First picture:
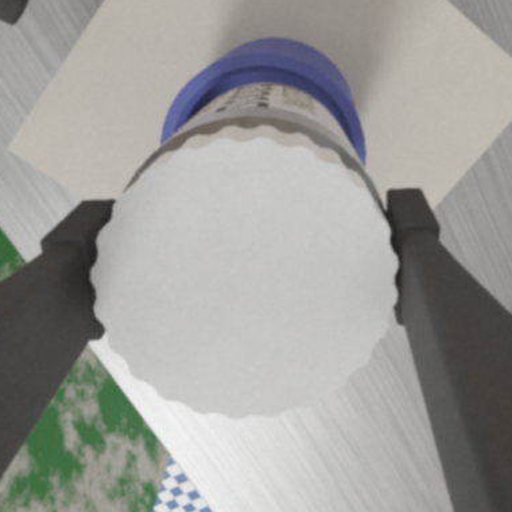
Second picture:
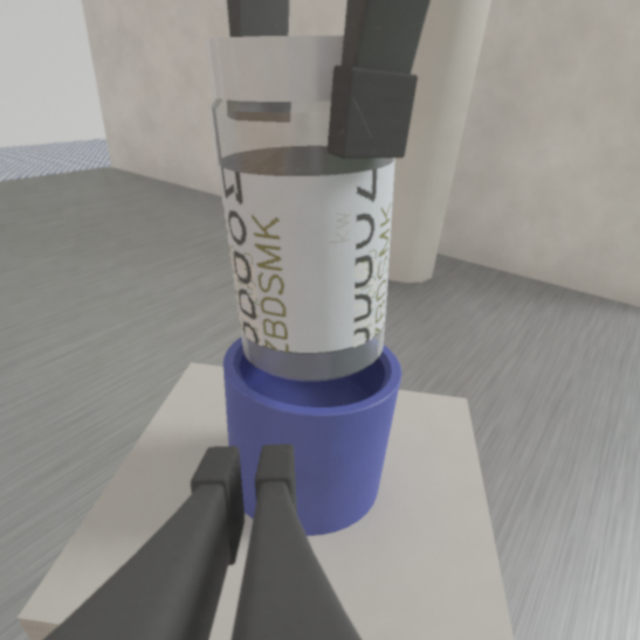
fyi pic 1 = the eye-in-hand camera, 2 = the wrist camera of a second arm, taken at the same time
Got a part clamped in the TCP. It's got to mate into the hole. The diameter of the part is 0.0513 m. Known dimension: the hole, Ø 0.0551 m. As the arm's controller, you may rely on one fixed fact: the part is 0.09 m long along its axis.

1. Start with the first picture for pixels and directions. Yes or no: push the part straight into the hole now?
No. Tilt the part's back end 5 deg away from the camera, pivoting on its leading end. Shift the part 2 mm left. Then guide it straight in.
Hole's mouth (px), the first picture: [264, 157]
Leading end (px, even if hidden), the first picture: [267, 163]
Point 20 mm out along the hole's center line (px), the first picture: [258, 176]
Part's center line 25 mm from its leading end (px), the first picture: [264, 183]
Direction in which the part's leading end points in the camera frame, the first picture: [-0.11, -0.22, 0.97]
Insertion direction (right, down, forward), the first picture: [-0.05, -0.30, 0.95]
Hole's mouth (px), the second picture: [313, 361]
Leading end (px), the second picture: [313, 347]
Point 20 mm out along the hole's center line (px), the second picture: [316, 311]
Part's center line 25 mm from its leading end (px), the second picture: [311, 282]
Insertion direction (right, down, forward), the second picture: [-0.08, 0.79, 0.61]
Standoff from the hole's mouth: 5 mm
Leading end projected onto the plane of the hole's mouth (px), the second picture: [312, 358]
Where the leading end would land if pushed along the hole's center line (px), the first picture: [269, 158]

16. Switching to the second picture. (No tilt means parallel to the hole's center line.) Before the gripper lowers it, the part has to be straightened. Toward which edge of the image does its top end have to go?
Right

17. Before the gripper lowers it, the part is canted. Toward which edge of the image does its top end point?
Left
